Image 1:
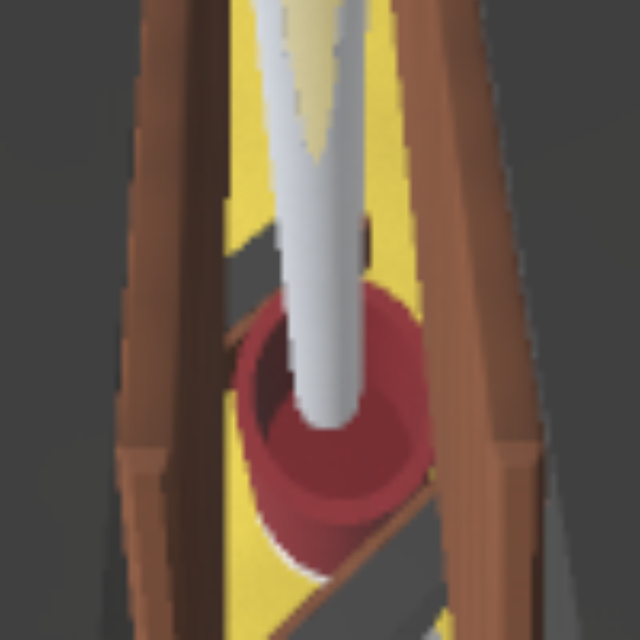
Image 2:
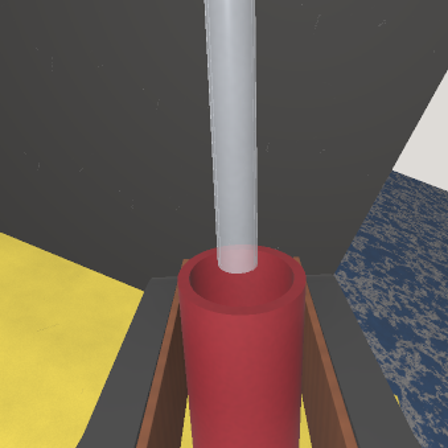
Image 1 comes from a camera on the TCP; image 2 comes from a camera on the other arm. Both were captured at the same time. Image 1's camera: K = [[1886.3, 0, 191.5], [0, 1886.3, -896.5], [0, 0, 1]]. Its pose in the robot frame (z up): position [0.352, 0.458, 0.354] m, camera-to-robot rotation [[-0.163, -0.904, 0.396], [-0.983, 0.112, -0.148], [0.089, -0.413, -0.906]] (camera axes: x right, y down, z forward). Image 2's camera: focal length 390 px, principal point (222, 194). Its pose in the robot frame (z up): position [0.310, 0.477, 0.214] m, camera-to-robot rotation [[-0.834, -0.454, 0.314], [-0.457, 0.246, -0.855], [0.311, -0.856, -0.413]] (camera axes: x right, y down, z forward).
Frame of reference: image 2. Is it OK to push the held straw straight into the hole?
Yes. It's lined up and straight, so slide it straight in.
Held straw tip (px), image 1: (327, 390)
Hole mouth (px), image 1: (338, 394)
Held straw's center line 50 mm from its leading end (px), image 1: (319, 210)
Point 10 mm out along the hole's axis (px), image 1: (338, 366)
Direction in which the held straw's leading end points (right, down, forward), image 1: [0.06, 0.69, 0.72]
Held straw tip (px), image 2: (237, 262)
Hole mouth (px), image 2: (241, 274)
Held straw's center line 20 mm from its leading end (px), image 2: (232, 92)
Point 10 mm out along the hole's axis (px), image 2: (239, 199)
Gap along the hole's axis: 2.1 mm
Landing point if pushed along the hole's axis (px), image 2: (238, 277)
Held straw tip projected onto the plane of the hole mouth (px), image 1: (327, 396)
